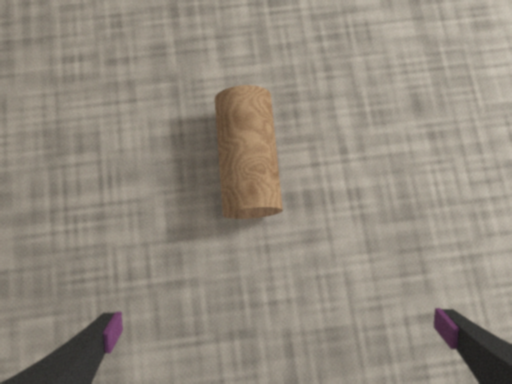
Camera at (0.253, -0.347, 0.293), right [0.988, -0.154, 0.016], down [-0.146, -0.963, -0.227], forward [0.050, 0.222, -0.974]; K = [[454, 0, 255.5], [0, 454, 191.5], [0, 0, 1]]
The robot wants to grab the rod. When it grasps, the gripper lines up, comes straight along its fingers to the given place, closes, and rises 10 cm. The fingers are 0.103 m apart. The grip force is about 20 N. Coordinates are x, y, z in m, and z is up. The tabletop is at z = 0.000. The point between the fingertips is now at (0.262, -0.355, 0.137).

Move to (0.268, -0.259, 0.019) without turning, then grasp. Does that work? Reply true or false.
true

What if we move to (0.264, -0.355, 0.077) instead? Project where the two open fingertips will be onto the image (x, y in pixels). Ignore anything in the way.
(162, 313) and (385, 311)

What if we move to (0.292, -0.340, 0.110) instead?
(214, 267) and (471, 265)

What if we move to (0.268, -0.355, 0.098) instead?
(164, 313) and (410, 310)

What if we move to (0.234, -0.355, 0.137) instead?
(37, 334) and (351, 330)

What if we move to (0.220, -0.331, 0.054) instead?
(79, 277) and (279, 275)

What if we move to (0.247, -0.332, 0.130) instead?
(79, 261) and (369, 258)

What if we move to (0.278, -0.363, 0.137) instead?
(174, 338) and (486, 334)
